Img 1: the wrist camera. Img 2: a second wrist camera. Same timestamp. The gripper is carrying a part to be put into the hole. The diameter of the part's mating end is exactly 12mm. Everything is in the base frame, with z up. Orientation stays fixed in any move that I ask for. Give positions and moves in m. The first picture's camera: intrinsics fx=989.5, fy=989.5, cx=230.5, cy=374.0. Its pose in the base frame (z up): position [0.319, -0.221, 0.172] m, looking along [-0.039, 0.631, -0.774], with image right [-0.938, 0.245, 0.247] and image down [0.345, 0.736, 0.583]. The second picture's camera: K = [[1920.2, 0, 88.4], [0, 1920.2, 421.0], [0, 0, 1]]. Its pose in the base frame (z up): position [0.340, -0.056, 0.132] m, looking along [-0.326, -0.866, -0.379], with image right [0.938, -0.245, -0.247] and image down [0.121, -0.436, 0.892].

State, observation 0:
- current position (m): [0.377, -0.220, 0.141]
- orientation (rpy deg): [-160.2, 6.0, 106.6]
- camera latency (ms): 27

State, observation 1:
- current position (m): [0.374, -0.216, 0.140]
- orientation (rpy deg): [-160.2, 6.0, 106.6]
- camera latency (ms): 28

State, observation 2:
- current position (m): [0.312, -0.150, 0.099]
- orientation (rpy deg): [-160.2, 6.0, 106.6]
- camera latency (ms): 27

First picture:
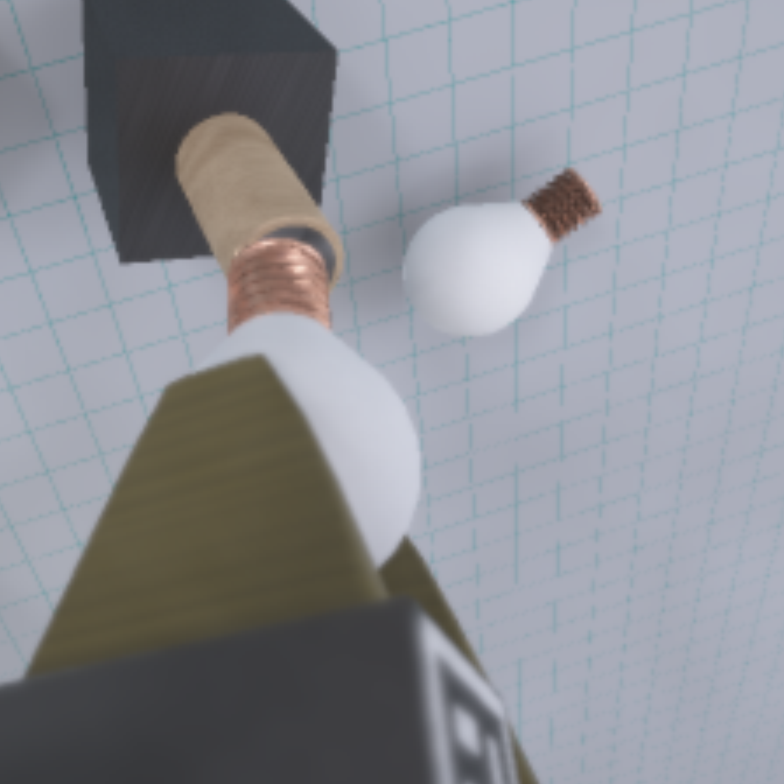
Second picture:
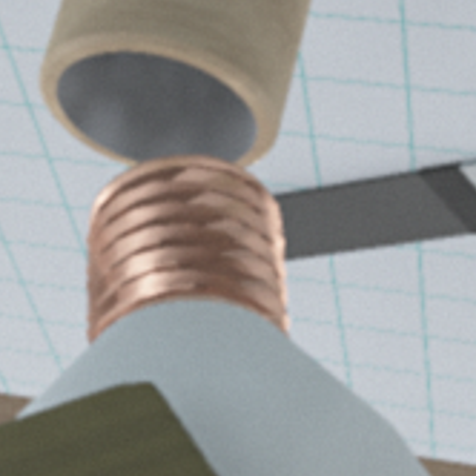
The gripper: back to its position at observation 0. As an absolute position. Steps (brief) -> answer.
Now at [0.312, -0.150, 0.099]
Move by [0.065, -0.070, 0.042]
x: 0.312 + 0.065 = 0.377
y: -0.150 - 0.070 = -0.220
z: 0.099 + 0.042 = 0.141
Answer: [0.377, -0.220, 0.141]

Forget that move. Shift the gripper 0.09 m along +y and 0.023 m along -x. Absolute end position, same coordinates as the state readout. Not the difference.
[0.289, -0.060, 0.099]

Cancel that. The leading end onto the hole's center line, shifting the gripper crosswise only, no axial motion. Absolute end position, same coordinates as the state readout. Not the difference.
[0.310, -0.146, 0.099]
